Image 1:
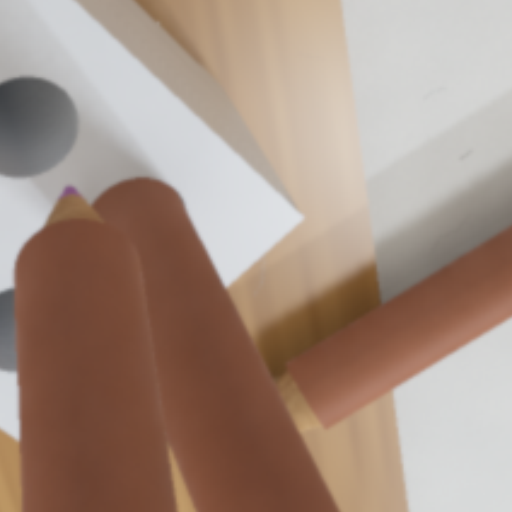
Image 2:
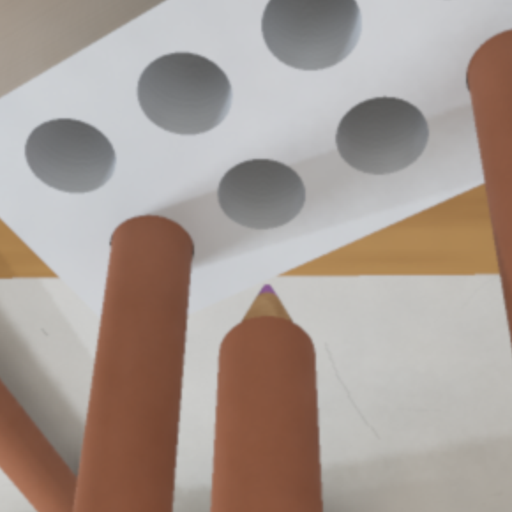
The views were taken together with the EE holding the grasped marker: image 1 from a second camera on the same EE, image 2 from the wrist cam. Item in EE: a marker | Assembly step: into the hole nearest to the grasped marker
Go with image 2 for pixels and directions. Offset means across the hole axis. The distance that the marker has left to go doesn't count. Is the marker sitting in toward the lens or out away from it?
out
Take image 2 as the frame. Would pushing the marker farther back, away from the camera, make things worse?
Yes
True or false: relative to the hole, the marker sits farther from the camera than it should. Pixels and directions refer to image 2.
True
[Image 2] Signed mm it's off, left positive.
-1 mm
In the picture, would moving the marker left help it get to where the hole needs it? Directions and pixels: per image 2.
Yes
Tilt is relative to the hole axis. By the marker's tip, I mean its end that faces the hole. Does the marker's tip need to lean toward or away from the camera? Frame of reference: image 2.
It needs to lean toward the camera.
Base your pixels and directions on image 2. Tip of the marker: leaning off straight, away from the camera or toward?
Away
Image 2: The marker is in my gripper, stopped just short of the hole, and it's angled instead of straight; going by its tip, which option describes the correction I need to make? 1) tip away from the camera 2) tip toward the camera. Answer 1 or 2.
2
